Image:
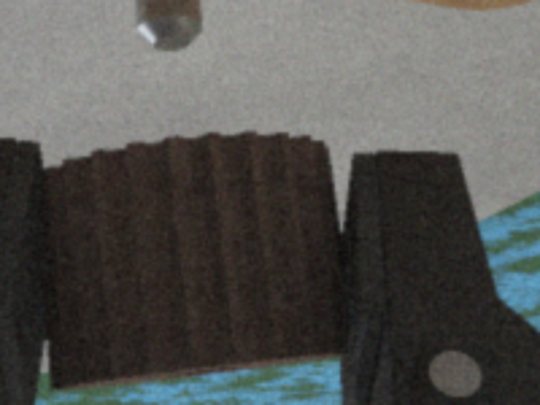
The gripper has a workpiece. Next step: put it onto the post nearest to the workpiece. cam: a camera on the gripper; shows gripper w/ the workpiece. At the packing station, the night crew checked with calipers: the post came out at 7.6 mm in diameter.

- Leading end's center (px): (182, 167)
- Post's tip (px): (171, 44)
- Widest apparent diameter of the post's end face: 36 px
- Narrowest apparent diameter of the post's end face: 15 px
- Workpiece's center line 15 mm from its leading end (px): (197, 300)
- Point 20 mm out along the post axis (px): (182, 212)
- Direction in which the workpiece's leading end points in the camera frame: [-0.12, -0.96, 0.26]
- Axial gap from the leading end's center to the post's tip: 13.0 mm
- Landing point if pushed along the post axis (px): (175, 62)
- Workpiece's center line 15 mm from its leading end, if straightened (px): (191, 297)
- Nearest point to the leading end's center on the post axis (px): (178, 151)

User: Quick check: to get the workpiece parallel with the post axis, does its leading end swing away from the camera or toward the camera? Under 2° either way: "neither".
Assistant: Away

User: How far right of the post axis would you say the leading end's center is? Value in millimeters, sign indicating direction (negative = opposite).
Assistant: 0.3

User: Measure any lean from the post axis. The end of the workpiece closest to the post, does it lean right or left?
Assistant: It leans left.

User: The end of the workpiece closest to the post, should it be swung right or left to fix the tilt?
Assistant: It should be swung right.

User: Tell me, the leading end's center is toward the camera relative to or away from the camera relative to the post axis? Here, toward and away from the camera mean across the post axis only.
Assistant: Away

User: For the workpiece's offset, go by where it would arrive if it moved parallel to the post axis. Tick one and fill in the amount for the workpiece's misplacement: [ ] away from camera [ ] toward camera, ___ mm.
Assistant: Away from camera, 5.3 mm
